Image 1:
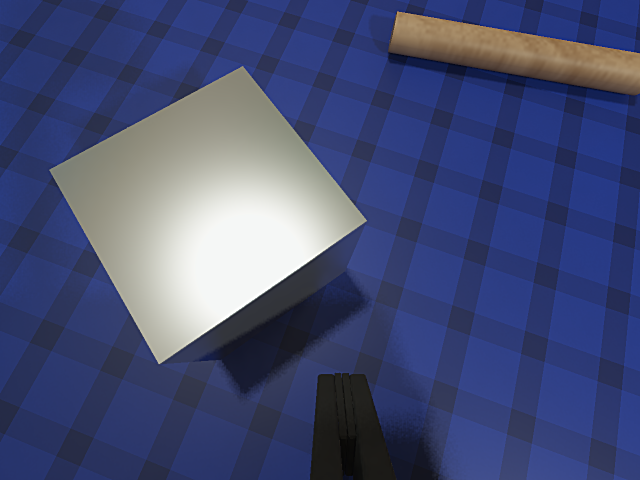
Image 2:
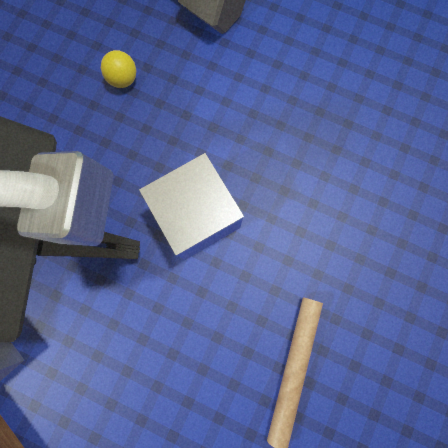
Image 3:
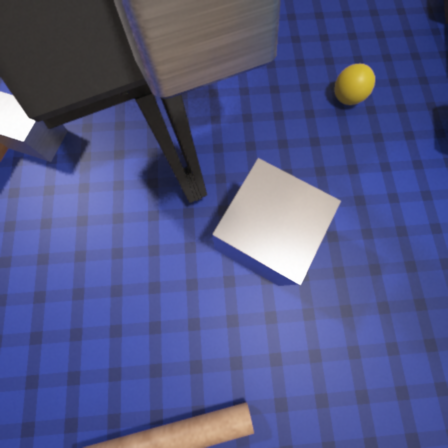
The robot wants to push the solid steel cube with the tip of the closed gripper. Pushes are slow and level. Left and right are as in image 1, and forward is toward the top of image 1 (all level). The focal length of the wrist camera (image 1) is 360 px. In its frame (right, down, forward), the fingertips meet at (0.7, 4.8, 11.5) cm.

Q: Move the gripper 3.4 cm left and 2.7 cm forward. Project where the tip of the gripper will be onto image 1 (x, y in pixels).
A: (239, 306)

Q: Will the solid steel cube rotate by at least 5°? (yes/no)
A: yes

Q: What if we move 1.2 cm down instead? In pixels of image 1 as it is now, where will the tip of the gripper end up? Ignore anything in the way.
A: (337, 388)
